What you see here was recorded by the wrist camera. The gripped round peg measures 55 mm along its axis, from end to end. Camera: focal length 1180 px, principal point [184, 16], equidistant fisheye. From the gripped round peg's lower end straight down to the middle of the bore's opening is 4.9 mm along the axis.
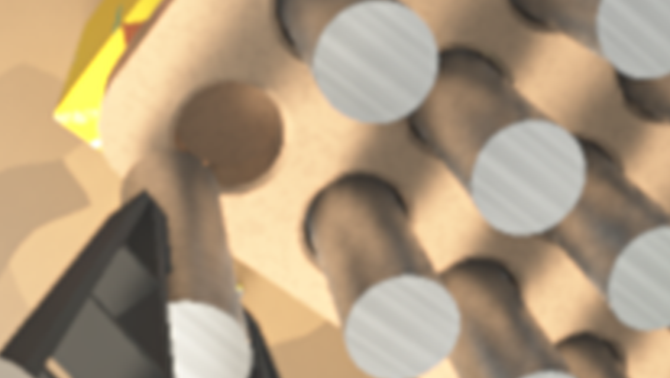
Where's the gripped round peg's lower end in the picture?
[169, 195]
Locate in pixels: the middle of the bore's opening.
[230, 137]
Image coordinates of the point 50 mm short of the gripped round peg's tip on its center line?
[182, 342]
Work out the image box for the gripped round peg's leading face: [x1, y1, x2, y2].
[119, 149, 218, 240]
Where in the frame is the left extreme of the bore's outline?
[175, 142]
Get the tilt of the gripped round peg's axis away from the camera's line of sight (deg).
22°
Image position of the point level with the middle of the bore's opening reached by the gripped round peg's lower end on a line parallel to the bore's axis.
[169, 186]
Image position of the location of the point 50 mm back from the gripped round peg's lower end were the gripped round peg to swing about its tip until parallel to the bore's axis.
[172, 324]
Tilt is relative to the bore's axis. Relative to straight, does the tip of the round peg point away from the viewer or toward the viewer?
toward
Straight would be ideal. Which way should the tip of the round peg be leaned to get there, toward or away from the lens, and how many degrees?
Away from the lens, 3°
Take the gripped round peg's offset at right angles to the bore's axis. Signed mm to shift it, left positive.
-11 mm
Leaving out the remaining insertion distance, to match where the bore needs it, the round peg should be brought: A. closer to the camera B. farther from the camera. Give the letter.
A
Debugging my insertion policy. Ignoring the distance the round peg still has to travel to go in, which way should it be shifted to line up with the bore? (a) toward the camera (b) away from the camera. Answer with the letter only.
a
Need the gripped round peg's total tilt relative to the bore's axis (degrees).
3°
